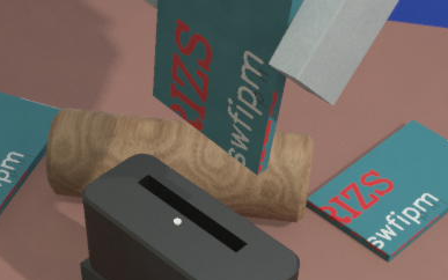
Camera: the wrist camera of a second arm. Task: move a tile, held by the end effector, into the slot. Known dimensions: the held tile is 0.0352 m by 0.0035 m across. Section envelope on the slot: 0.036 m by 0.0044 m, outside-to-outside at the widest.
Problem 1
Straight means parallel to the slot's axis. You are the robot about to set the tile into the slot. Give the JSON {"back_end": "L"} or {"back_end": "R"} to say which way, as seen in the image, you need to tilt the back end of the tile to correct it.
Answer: {"back_end": "L"}
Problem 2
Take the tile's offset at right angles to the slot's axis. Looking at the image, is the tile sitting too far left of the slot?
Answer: No
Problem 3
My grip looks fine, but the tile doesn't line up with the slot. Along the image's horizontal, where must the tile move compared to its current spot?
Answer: To the left of it.
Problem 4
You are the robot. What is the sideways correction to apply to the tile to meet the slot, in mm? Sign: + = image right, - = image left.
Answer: -4 mm
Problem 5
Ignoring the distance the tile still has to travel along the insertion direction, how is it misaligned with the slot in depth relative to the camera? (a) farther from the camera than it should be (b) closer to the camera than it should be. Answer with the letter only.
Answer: a
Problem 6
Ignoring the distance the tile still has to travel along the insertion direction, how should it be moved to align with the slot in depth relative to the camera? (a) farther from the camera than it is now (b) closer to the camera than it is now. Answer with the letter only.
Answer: b
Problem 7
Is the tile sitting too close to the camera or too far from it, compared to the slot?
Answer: Too far
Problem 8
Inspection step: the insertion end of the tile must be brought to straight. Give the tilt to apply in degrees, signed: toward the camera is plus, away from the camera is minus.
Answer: 5°
